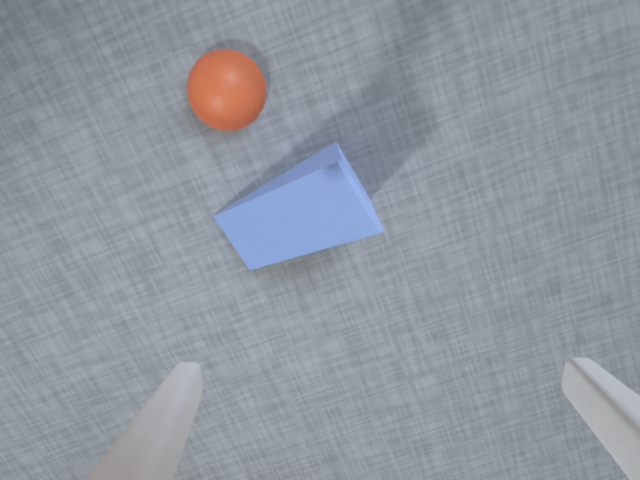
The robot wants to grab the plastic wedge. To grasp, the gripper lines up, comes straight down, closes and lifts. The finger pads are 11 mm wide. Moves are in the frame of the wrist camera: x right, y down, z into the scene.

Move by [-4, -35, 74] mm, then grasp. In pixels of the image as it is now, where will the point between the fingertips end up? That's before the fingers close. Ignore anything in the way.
[351, 242]

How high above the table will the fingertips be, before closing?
30 mm

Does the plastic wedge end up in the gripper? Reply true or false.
false
